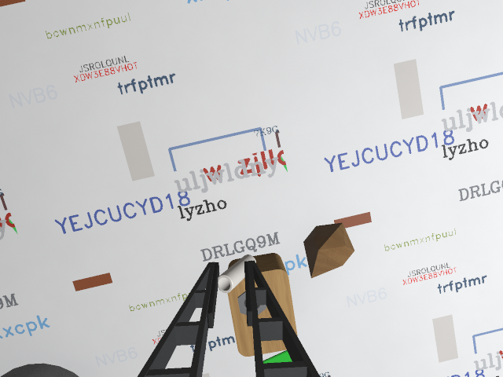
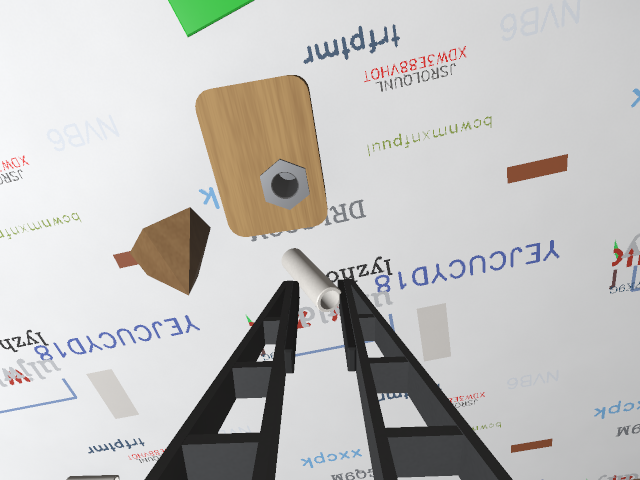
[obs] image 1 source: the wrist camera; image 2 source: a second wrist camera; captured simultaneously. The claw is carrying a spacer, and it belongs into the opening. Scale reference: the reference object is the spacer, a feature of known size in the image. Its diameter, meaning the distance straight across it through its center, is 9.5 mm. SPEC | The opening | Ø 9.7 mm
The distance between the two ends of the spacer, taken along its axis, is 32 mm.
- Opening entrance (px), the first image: (252, 303)
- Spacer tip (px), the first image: (249, 262)
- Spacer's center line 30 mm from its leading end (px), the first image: (226, 282)
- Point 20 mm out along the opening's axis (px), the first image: (253, 321)
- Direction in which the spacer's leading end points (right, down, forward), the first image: [0.38, -0.11, 0.92]
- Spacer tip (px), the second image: (292, 259)
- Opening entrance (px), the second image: (284, 185)
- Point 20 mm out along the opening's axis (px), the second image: (280, 202)
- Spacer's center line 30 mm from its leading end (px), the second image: (327, 297)
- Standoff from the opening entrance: 4.2 mm
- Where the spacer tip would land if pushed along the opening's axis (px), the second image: (293, 254)
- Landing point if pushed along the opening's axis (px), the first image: (248, 259)
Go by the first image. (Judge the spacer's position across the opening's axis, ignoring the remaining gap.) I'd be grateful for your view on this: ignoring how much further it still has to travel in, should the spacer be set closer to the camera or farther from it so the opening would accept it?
farther
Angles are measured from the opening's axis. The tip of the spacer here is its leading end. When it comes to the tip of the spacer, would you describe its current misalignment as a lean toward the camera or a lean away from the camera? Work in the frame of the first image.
Away
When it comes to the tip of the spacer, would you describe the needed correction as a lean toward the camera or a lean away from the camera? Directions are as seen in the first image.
Toward
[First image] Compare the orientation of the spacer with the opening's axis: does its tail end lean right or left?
Left
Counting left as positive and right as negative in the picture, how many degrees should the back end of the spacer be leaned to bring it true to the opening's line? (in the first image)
-25°
